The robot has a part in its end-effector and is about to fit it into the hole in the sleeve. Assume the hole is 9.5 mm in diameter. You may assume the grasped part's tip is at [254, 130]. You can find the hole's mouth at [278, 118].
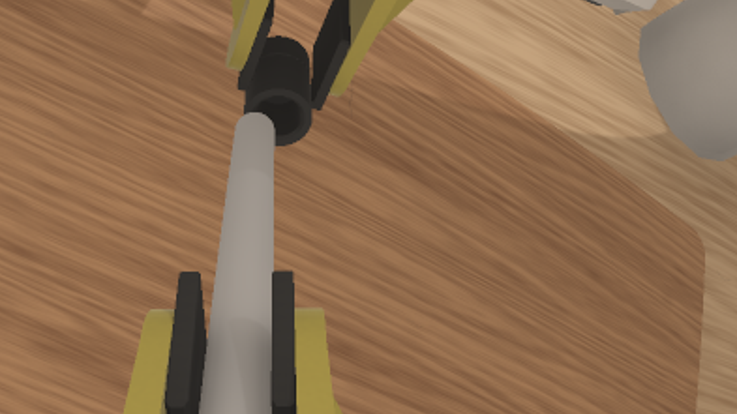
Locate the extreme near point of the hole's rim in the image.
[278, 98]
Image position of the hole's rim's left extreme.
[254, 117]
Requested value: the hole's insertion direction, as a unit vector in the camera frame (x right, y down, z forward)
[-0.03, -0.74, 0.67]
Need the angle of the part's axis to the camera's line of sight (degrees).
19
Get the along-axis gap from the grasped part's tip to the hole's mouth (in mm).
6
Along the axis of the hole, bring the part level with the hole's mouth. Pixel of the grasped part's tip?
[255, 115]
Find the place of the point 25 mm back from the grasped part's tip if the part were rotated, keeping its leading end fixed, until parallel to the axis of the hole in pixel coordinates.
[251, 210]
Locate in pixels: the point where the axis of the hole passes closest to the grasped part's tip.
[277, 133]
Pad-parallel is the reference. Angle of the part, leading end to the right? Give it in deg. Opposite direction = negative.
0
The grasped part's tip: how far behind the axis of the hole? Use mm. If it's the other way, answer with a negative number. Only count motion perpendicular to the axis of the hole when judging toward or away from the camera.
-1
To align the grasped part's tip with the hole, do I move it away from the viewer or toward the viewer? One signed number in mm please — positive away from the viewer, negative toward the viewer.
1
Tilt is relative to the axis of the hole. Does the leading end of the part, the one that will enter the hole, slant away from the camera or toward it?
away
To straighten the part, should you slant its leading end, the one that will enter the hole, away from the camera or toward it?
toward
